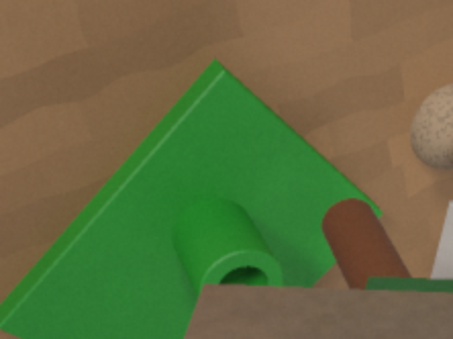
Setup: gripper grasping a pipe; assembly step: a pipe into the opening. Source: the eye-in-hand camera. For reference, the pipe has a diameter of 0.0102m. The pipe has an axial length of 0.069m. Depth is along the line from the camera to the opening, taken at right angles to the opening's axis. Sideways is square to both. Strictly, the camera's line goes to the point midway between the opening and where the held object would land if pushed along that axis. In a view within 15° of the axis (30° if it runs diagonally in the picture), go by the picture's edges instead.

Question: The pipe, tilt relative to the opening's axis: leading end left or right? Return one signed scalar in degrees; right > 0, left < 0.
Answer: 6.7
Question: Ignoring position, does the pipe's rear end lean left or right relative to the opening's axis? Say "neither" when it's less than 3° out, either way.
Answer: Left
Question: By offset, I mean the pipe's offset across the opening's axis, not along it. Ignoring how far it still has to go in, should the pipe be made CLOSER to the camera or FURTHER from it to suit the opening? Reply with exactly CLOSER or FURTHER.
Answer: FURTHER
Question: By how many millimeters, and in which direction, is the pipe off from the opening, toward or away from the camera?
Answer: 12 mm toward the camera
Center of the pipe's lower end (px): (348, 222)
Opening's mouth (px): (243, 288)
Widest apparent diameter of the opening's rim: 54 px
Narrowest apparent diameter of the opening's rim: 42 px
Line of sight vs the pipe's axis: 35.9°
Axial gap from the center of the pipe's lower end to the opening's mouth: 16 mm
